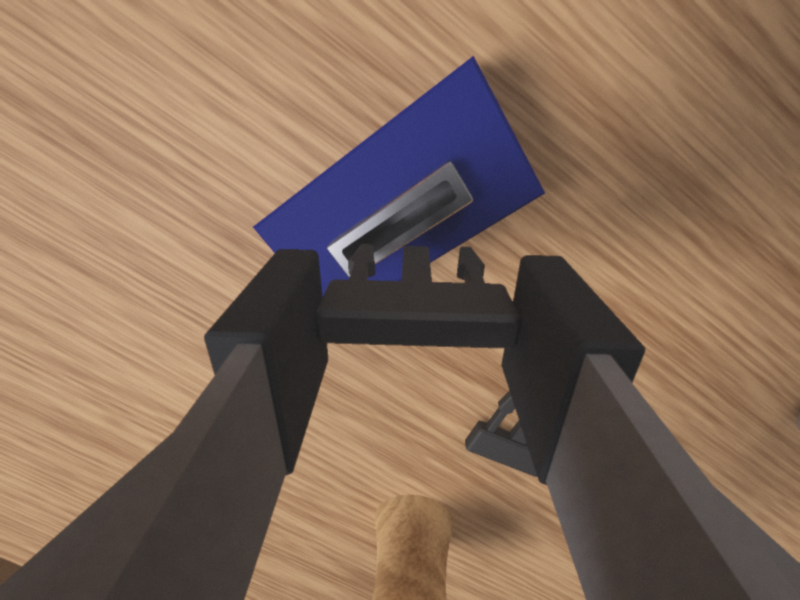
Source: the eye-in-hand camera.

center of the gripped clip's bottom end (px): (415, 253)
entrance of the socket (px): (396, 225)
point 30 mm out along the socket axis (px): (381, 264)
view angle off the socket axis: 15°
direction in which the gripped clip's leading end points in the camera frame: [0.03, -0.48, 0.88]
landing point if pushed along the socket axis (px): (416, 251)
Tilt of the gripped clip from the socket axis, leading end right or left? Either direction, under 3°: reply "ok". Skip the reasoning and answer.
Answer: left
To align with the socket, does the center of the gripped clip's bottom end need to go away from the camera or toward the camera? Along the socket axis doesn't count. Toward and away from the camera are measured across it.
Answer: toward
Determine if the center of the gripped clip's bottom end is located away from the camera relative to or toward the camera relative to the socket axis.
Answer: away
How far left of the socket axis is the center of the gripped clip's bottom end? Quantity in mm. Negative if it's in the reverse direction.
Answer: -6.7
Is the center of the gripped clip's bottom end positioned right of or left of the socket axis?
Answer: right
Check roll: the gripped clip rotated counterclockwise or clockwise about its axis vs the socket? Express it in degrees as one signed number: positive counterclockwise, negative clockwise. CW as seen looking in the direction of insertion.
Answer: -36
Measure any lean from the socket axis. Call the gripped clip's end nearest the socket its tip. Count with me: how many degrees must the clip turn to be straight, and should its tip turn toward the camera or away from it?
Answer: 3 degrees, away from the camera.
